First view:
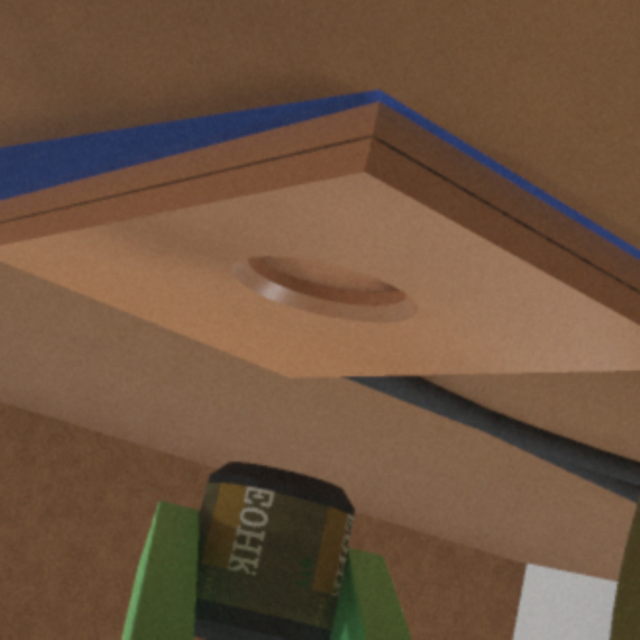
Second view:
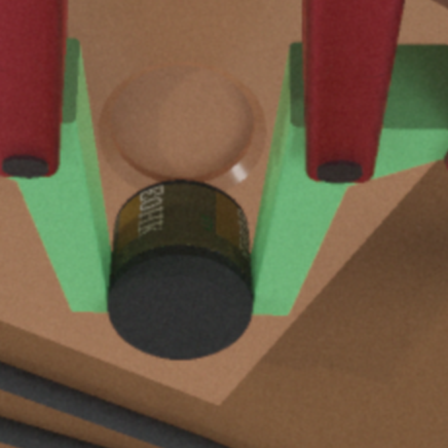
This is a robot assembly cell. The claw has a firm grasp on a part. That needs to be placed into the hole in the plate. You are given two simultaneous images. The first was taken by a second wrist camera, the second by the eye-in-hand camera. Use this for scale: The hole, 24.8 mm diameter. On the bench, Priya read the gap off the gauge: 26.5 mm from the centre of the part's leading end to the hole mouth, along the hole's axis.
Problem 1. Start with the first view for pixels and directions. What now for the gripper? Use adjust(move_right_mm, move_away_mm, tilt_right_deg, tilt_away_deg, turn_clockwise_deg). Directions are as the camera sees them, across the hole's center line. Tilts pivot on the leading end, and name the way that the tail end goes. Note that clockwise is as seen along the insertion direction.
adjust(-0.4, 1.7, 0, 0, 0)
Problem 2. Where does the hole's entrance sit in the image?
(324, 291)
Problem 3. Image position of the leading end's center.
(285, 477)
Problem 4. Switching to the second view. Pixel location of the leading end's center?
(181, 224)
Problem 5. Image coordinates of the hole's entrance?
(182, 134)
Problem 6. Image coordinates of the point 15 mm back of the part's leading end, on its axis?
(180, 291)
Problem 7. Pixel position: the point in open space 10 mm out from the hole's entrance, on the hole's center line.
(181, 169)
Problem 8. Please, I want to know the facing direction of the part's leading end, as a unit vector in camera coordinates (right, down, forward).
[0.01, -0.67, 0.75]
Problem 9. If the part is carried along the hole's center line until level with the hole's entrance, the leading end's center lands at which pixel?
(183, 125)
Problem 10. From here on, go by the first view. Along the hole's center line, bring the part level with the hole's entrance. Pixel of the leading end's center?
(327, 289)
